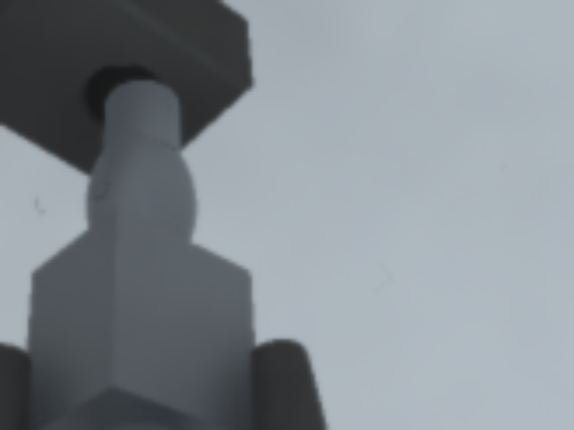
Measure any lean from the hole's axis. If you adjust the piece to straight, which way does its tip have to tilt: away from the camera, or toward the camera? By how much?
Away from the camera, 8 degrees

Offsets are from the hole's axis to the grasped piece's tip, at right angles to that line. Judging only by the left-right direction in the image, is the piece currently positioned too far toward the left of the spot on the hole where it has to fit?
No

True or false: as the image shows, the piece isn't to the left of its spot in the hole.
True

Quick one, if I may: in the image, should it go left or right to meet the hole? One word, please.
left
